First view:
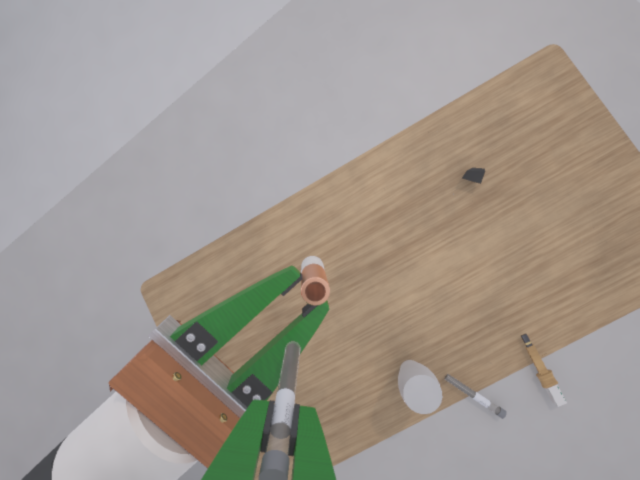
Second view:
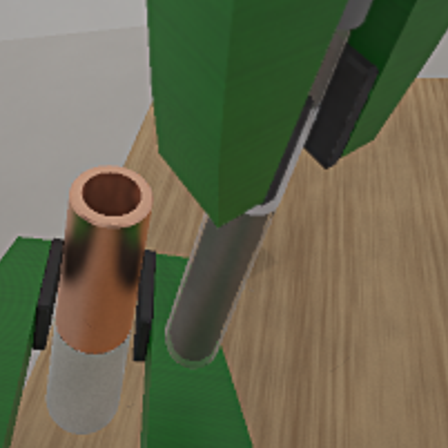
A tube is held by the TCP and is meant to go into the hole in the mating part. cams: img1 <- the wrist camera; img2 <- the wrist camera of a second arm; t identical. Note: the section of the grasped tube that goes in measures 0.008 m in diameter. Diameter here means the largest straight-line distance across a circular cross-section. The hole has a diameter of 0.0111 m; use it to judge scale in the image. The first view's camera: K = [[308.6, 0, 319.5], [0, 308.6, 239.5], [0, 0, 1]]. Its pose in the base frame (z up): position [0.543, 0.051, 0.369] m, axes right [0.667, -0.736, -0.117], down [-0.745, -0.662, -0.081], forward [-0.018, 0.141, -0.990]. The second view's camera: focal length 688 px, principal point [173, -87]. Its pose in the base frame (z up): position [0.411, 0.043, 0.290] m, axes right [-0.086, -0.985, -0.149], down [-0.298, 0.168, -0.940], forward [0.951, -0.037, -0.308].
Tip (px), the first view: [293, 347]
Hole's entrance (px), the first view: [315, 291]
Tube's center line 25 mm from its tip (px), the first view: [288, 381]
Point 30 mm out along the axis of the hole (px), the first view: [318, 313]
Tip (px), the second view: [190, 342]
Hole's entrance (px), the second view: [111, 193]
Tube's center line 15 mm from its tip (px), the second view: [213, 279]
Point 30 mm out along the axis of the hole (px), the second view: [131, 54]
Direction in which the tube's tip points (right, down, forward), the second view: [-0.20, 0.86, 0.48]
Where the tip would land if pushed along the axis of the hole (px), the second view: [188, 352]
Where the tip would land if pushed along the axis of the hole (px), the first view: [293, 345]

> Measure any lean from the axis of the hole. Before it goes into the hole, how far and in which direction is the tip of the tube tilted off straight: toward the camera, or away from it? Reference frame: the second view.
8.2° away from the camera

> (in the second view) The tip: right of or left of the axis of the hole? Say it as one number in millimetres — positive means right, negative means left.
16.6

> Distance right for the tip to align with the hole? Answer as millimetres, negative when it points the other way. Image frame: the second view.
-16.6

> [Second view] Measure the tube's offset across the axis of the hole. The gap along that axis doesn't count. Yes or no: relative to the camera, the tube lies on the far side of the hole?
No
